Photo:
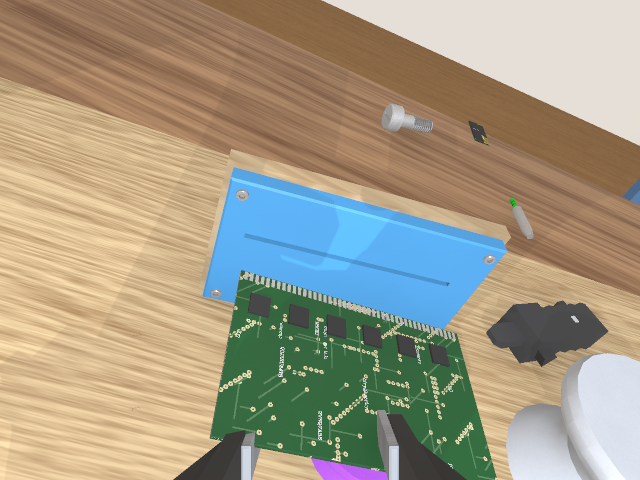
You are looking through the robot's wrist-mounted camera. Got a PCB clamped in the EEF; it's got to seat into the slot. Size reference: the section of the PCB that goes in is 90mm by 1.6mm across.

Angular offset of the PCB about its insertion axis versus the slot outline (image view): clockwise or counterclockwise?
clockwise

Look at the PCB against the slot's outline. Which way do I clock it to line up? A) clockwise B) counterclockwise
B

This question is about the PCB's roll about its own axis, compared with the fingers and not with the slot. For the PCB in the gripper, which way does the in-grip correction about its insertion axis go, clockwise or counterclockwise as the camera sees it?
counterclockwise
